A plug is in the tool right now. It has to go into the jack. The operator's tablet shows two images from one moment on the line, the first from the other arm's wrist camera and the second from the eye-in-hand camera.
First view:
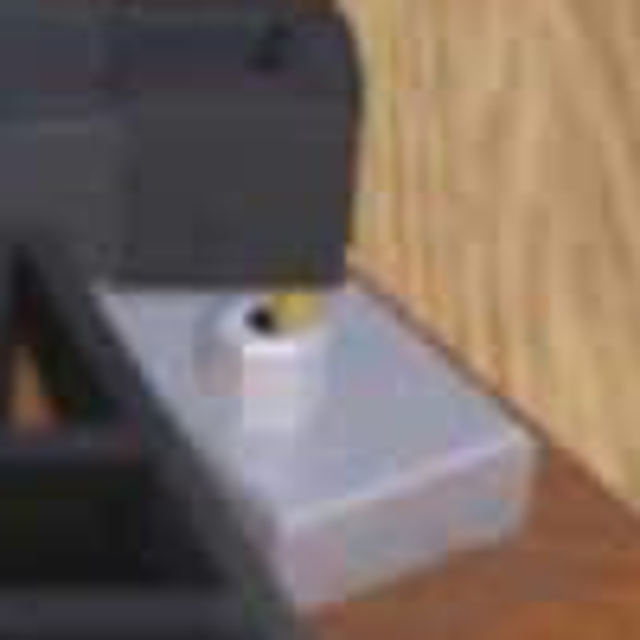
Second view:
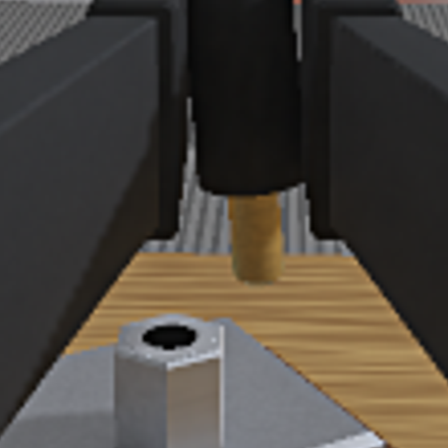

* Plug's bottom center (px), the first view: (294, 326)
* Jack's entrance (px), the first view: (270, 321)
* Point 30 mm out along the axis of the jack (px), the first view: (280, 89)
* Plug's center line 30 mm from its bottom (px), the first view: (313, 78)
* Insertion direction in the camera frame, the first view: [-0.06, 0.94, 0.34]
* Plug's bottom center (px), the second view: (259, 279)
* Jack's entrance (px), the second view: (170, 337)
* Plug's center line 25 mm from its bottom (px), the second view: (242, 49)
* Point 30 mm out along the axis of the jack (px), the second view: (168, 59)
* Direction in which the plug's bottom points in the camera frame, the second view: [0.07, 0.99, 0.08]
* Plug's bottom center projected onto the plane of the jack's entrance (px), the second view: (259, 328)
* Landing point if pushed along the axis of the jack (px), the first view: (292, 368)

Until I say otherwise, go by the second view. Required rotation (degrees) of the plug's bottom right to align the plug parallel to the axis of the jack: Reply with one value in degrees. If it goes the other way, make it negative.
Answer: -4

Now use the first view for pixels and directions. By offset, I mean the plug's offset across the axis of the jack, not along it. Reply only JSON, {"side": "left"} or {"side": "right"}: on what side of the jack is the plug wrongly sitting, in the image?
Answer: {"side": "right"}

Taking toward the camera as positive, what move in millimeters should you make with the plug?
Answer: -9.3 mm

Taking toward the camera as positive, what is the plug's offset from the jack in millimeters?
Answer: 9.3 mm
